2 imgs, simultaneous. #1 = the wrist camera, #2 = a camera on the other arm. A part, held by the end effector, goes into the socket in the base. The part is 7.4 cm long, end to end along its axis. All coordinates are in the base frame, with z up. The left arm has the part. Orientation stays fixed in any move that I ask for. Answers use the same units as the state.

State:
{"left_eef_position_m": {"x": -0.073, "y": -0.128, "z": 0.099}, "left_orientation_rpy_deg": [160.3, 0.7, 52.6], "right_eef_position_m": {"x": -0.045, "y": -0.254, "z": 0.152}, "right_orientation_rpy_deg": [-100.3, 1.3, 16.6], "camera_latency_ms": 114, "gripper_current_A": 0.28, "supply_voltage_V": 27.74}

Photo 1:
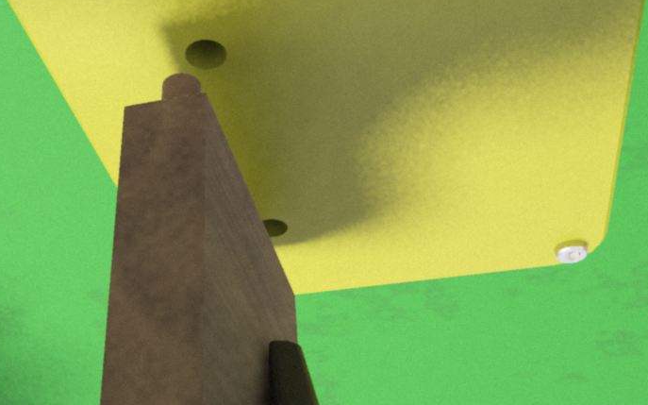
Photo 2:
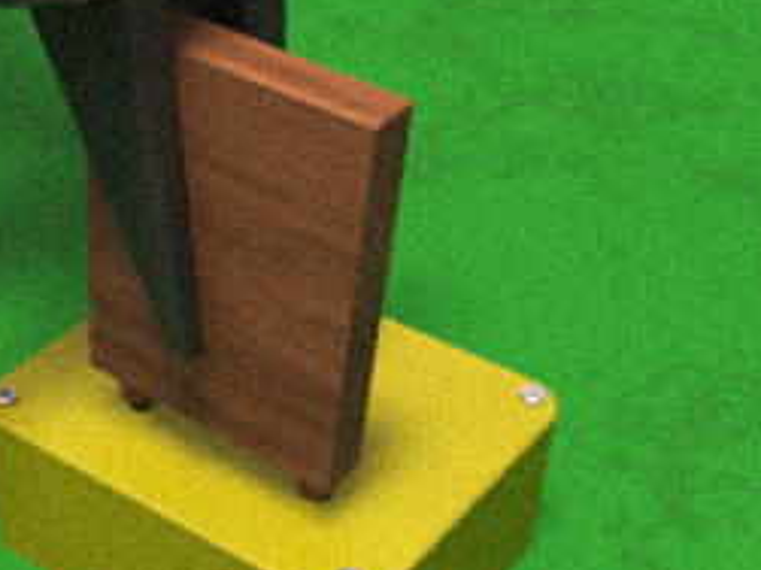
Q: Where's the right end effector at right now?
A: {"x": -0.045, "y": -0.254, "z": 0.152}
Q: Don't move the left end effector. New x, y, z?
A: {"x": -0.073, "y": -0.128, "z": 0.099}
